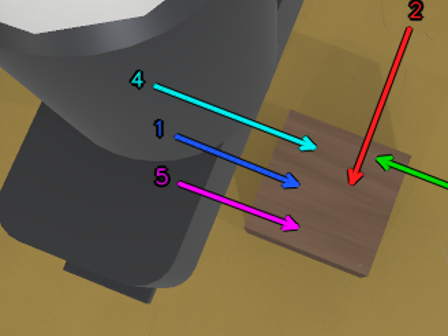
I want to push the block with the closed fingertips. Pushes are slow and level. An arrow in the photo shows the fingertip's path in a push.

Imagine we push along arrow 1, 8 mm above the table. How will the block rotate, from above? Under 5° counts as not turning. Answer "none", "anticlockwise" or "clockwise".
none

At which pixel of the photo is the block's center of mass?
(326, 195)
